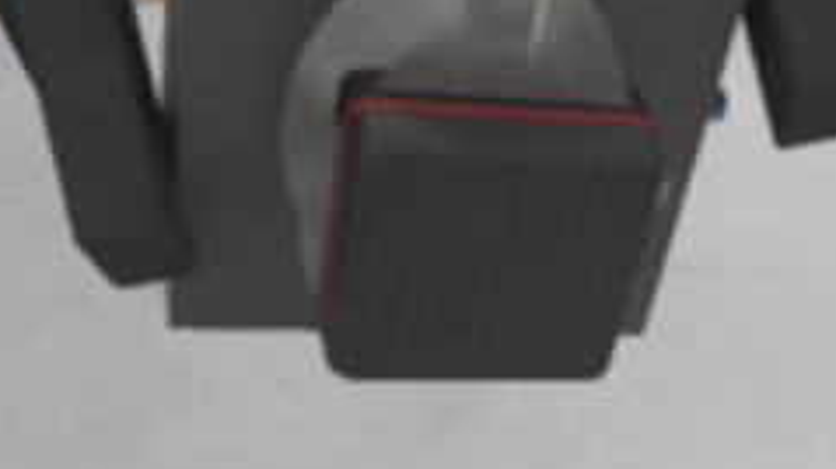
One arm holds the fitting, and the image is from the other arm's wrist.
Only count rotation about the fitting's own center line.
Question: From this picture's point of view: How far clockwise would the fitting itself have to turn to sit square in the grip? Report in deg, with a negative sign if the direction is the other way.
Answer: -18.5

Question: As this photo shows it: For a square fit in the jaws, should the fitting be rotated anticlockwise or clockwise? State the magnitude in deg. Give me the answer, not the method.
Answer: Anticlockwise, 18.5°

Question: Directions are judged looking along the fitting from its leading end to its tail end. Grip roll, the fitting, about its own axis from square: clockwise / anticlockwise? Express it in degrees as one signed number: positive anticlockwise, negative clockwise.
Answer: -18.5

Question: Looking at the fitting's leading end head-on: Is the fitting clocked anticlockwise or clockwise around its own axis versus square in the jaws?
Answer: Clockwise
